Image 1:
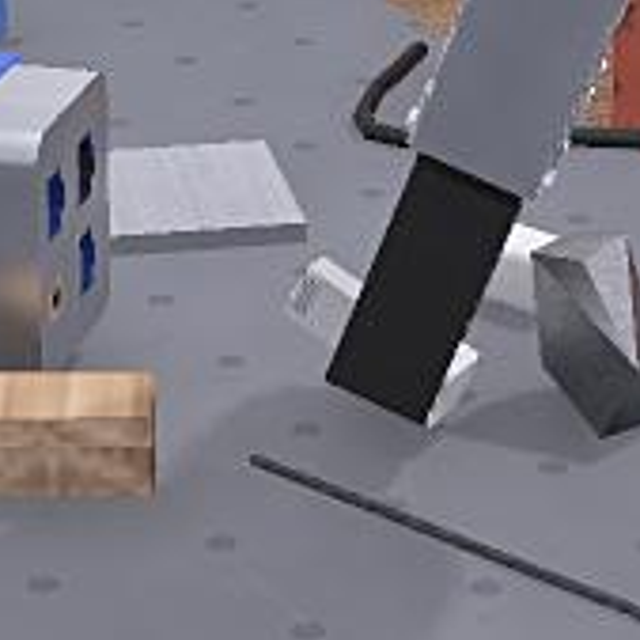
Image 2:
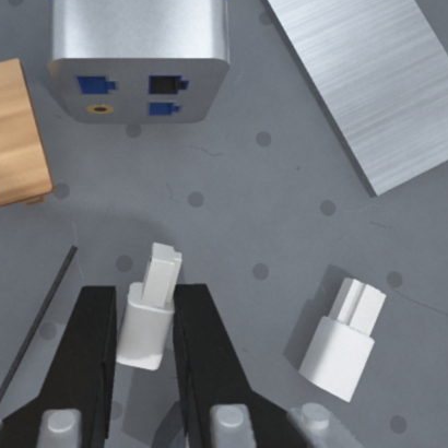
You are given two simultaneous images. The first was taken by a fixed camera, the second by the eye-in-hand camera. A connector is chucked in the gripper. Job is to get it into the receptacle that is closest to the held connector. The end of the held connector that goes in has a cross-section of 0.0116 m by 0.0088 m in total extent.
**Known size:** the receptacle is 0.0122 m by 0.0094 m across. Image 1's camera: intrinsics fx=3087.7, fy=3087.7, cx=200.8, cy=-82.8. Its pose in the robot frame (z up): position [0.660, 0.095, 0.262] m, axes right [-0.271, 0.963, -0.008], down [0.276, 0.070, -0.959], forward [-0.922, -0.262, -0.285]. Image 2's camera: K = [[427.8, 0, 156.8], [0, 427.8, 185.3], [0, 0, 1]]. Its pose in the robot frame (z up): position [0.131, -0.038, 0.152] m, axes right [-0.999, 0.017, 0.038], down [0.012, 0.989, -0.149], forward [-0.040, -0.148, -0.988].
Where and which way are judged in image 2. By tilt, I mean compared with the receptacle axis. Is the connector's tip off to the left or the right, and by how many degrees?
The right, 14°

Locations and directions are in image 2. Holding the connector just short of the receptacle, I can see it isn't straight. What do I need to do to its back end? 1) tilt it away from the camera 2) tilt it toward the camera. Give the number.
2

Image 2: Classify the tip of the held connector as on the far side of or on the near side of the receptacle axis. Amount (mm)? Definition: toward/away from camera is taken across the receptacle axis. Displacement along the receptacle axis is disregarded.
0.1 mm to the far side

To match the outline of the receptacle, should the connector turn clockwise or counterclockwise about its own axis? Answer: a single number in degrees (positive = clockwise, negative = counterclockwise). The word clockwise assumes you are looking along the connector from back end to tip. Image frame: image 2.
0

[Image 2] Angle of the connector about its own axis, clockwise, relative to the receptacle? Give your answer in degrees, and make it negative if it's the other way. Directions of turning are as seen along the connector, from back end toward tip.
0
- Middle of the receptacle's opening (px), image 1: (86, 261)
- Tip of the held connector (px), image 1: (303, 284)
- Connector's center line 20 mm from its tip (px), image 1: (387, 344)
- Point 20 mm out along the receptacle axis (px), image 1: (183, 271)
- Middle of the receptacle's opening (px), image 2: (160, 109)
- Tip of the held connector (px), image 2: (163, 252)
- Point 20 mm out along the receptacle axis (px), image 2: (162, 172)
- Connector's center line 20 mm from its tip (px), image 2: (148, 309)
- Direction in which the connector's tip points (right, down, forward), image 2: [0.23, -0.93, -0.28]
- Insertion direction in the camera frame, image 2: [-0.02, -0.99, 0.15]
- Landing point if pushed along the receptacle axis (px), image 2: (160, 109)
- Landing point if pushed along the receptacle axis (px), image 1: (86, 261)
